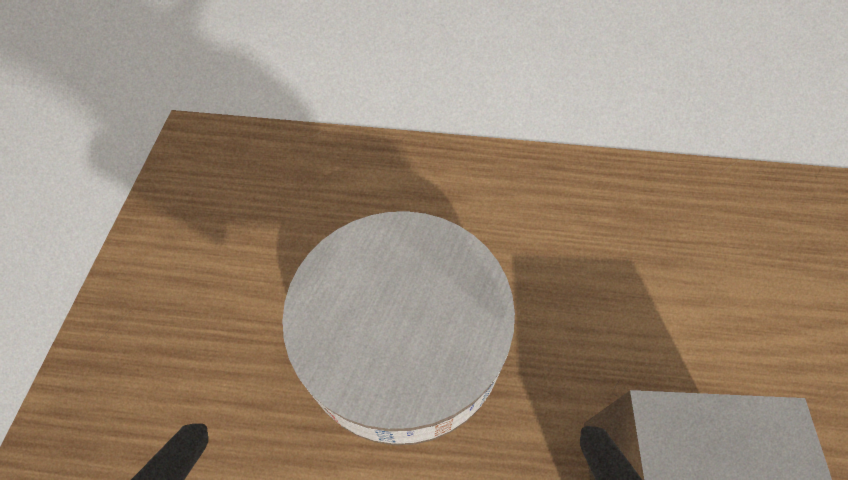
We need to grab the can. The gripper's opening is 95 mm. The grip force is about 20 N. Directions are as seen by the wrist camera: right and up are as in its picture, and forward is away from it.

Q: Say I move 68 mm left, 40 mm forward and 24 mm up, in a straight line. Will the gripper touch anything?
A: No.
